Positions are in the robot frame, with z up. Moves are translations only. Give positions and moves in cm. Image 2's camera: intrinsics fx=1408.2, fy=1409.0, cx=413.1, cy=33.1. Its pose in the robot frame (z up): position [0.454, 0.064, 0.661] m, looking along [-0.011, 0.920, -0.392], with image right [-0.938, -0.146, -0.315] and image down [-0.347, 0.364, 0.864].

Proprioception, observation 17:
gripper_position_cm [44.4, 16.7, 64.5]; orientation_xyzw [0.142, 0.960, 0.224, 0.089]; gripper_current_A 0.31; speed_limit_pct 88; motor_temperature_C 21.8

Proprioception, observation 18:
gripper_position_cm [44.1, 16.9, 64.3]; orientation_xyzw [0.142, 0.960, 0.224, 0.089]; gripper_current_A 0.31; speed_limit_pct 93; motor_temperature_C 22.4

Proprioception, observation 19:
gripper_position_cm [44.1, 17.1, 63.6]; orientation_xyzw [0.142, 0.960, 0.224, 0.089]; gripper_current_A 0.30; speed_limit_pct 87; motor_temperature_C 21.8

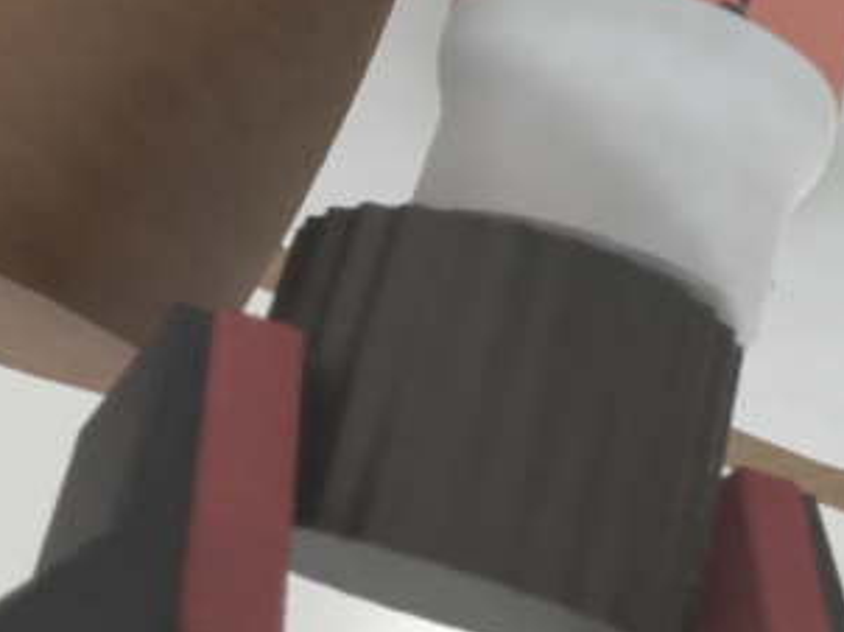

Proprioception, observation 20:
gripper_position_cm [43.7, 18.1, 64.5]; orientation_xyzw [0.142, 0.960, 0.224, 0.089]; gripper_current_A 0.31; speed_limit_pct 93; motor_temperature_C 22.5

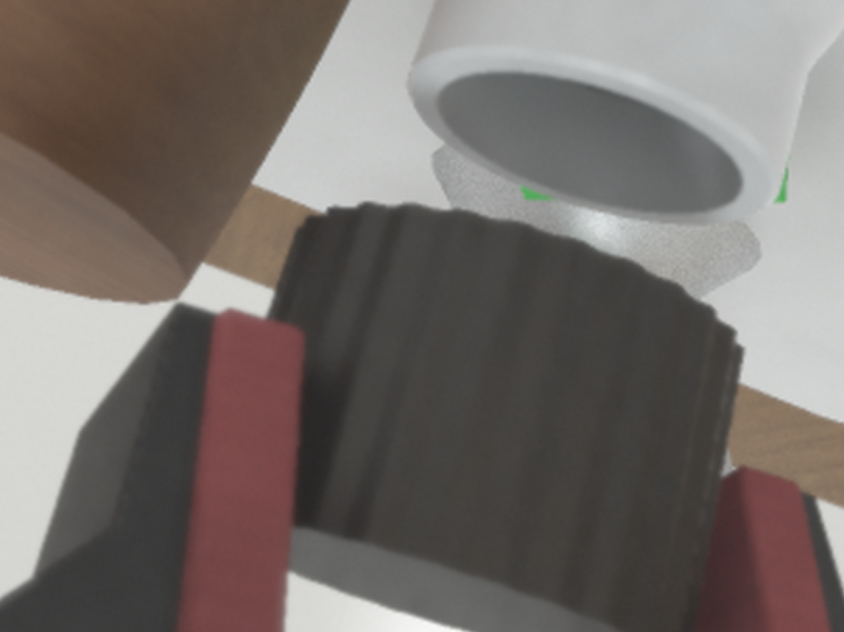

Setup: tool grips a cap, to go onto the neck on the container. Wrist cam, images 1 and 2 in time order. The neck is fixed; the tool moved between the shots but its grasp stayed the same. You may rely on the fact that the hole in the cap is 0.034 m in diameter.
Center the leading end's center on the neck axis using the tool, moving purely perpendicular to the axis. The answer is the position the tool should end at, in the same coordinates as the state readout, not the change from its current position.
[43.6, 17.7, 64.5]

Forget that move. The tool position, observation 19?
[44.1, 17.1, 63.6]

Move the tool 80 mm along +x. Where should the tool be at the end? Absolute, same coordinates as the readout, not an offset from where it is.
[51.7, 18.1, 64.5]
